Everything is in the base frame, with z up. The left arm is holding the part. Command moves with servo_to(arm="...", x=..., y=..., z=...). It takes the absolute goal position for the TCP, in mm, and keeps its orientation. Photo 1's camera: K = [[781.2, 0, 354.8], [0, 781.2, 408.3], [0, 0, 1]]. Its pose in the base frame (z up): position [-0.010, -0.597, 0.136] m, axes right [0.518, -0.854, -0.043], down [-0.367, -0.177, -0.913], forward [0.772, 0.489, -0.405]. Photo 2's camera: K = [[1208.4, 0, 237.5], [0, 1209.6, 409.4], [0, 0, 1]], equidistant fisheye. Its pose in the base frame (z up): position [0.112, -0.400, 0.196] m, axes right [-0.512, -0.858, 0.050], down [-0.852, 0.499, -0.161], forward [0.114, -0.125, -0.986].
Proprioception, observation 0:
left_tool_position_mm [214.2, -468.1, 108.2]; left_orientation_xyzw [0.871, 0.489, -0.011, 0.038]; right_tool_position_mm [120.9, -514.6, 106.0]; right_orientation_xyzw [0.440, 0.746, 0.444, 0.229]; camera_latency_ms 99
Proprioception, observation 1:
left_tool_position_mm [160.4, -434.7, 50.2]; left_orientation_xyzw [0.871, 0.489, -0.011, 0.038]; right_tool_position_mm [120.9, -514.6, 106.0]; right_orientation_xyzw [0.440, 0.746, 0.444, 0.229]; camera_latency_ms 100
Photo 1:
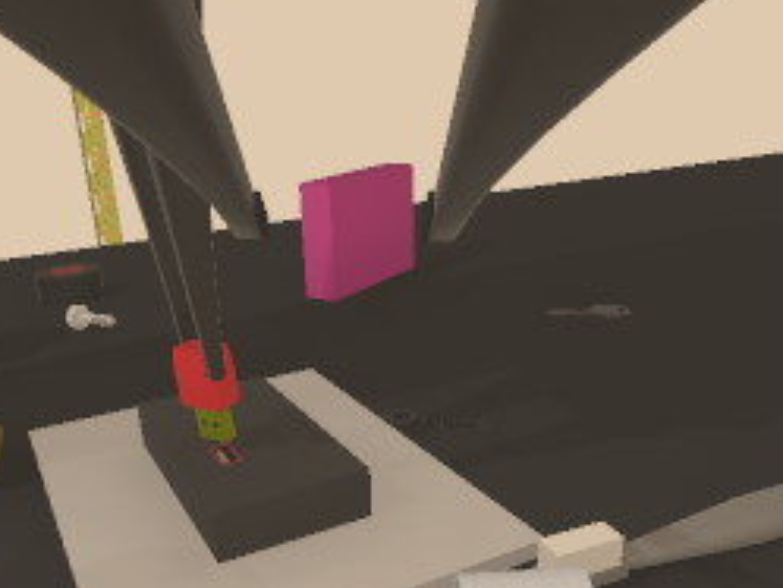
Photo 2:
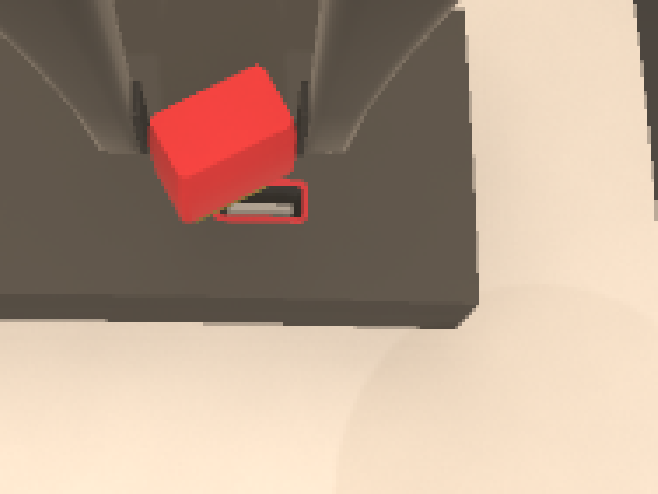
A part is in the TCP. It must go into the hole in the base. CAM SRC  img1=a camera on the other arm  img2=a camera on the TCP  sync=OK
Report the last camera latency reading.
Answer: 100 ms
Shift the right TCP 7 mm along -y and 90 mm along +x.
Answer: servo_to(arm="right", x=210.9, y=-521.6, z=106.0)
